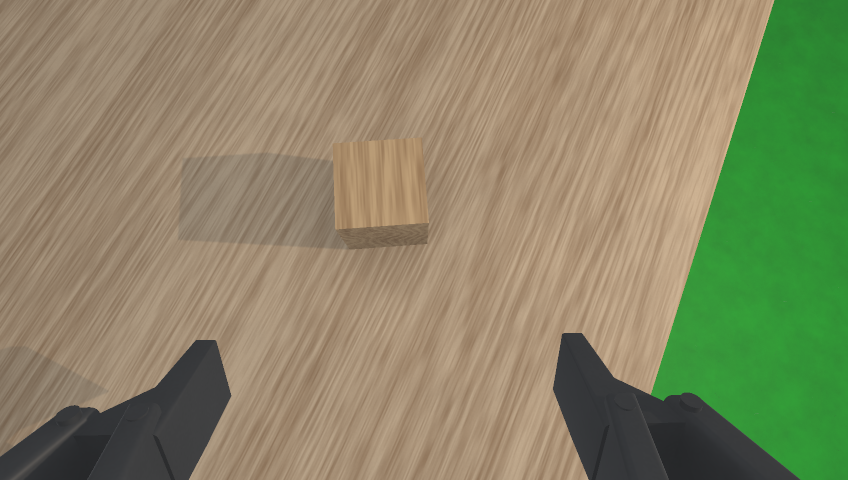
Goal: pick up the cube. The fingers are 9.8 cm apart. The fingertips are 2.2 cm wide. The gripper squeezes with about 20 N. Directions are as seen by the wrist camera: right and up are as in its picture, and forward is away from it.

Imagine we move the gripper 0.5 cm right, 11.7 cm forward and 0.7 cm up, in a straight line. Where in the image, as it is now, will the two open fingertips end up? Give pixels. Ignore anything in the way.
(328, 294) and (502, 291)

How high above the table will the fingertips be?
-1.8 cm

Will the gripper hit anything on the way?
Yes

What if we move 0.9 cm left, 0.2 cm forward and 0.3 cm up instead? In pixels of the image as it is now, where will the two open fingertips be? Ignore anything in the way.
(197, 358) and (526, 352)

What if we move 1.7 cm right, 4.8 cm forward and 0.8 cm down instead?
(321, 354) and (563, 349)

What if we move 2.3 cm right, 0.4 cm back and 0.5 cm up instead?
(300, 357) and (641, 350)

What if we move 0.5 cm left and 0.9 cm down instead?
(206, 399) and (539, 392)
